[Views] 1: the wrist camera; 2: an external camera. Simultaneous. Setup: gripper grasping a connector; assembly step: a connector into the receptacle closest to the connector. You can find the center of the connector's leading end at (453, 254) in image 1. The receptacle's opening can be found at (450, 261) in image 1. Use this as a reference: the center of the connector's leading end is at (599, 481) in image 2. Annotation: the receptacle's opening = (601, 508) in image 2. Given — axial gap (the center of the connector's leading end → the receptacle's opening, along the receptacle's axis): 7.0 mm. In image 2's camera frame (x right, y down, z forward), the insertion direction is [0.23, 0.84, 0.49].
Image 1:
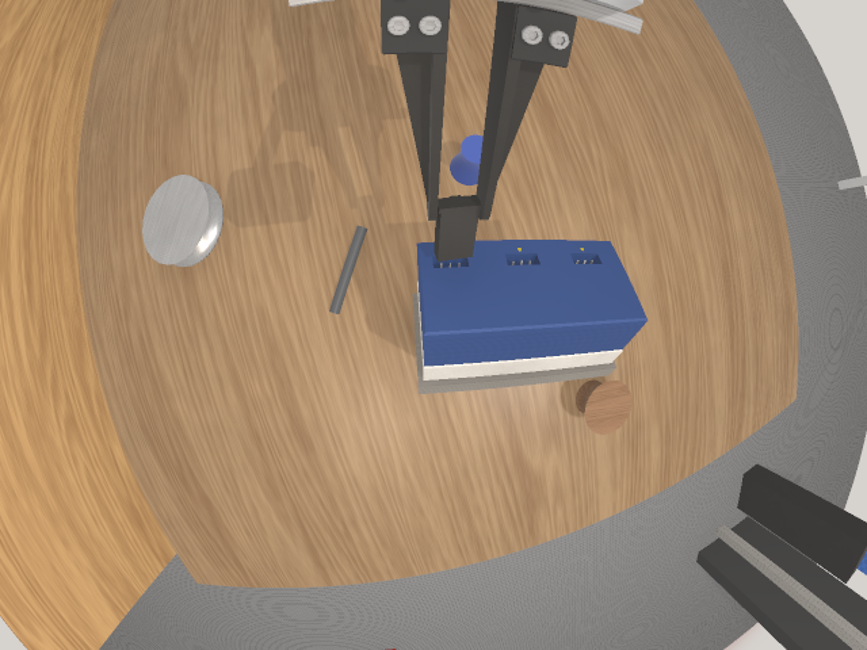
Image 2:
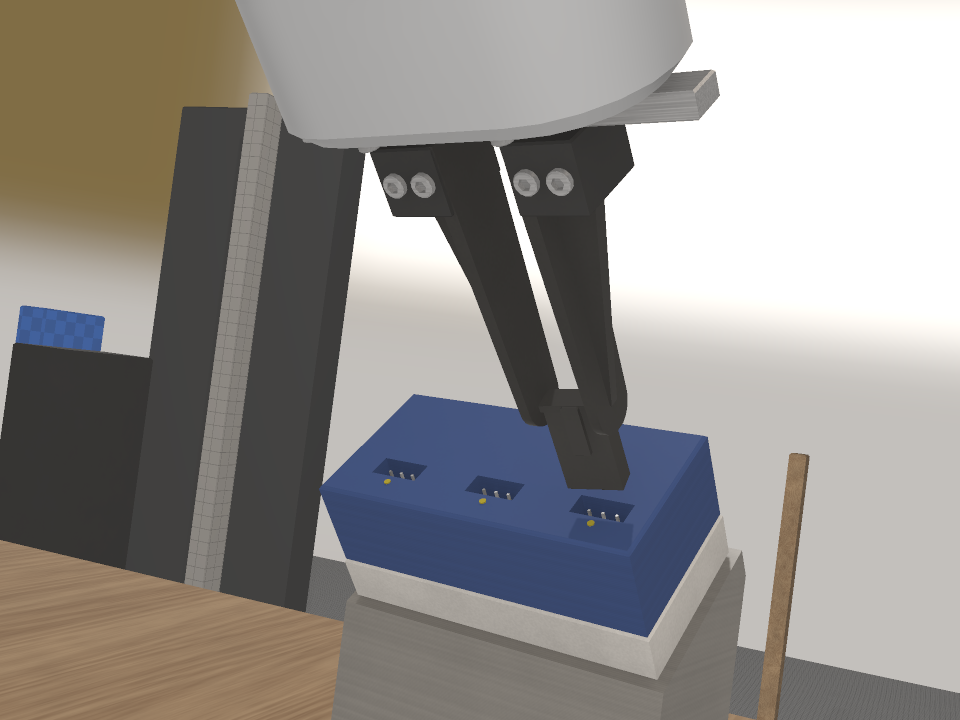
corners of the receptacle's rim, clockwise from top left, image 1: (432, 256), (466, 255), (469, 266), (433, 268)
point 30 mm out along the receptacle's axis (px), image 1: (454, 210)
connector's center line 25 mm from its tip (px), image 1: (457, 208)
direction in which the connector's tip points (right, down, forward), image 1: [-0.04, 0.58, 0.82]
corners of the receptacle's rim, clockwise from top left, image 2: (581, 494), (635, 505), (623, 522), (568, 511)
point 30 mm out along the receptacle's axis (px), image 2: (580, 416)
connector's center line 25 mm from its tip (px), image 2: (576, 407)
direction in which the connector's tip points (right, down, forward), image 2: [0.28, 0.81, 0.51]
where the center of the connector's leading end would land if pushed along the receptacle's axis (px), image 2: (603, 502)
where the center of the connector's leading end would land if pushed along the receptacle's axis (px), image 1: (452, 265)
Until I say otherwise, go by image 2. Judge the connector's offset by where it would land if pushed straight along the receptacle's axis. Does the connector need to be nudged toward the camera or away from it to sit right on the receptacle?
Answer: Toward it
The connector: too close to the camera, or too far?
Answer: Too far
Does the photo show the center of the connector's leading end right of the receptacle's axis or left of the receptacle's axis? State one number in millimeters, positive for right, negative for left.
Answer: 1
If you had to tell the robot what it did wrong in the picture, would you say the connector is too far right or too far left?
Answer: I'd say it's too far right.
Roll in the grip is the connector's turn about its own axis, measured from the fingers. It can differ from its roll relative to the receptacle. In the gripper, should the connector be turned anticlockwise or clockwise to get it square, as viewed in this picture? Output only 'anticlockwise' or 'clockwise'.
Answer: clockwise
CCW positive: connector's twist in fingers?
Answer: +10°
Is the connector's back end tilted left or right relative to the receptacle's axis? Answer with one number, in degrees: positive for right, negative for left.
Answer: -3
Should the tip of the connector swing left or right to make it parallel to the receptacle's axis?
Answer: left
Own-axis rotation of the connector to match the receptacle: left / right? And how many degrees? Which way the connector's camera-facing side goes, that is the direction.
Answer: left, 10 degrees
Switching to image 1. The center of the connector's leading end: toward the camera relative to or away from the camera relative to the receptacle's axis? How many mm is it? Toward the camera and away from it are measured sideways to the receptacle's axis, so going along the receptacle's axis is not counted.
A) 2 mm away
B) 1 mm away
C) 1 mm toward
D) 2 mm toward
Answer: D
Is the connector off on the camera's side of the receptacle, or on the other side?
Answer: the camera's side
